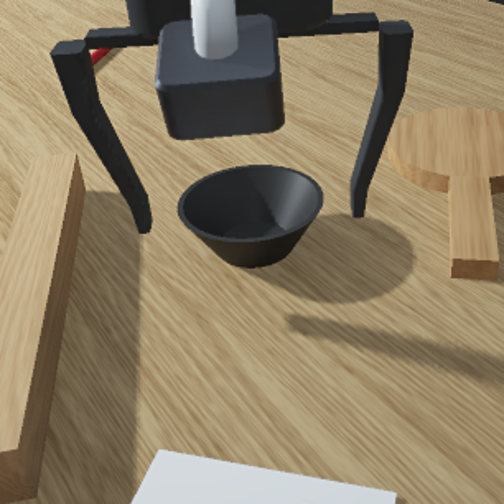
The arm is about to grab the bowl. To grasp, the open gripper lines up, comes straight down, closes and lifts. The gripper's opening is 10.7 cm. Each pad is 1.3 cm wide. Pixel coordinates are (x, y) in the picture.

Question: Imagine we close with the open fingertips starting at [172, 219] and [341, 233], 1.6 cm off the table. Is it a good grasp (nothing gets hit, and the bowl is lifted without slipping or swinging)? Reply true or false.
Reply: true
